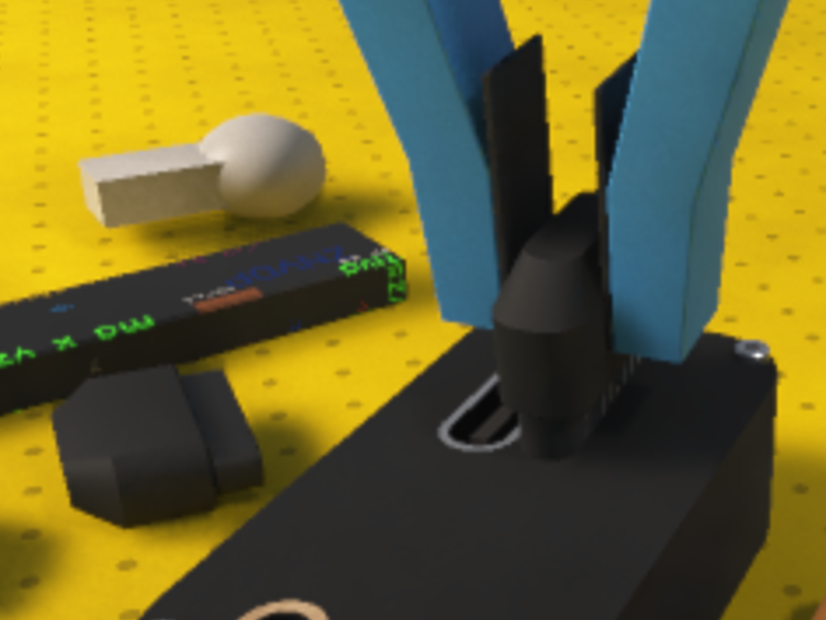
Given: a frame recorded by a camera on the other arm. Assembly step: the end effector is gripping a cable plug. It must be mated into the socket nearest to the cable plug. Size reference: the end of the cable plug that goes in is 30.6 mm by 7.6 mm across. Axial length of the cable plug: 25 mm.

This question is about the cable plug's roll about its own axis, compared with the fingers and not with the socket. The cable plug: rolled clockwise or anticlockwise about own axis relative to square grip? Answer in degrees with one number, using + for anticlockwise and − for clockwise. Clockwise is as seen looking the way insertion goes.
0
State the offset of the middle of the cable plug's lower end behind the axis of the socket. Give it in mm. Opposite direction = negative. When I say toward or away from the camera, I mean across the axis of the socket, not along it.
-5
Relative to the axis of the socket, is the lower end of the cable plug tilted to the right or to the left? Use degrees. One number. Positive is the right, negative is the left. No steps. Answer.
2
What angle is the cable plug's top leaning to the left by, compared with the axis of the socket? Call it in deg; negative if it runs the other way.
2
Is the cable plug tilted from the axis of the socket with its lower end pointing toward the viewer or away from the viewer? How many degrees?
away, 5 deg
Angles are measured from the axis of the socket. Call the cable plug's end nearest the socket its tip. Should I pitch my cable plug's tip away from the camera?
No.
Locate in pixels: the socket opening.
[520, 390]
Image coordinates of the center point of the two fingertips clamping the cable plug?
[581, 313]
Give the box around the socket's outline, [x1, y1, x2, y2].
[448, 342, 585, 446]
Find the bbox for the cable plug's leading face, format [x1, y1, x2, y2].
[511, 335, 654, 465]
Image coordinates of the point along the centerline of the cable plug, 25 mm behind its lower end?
[577, 226]
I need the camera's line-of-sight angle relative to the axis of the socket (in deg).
62 deg
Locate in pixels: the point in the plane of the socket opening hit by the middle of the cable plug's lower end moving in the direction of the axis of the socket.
[587, 405]
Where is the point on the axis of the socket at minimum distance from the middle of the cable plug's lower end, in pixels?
[520, 381]
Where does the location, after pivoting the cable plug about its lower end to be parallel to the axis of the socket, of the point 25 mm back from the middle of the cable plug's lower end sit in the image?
[585, 219]
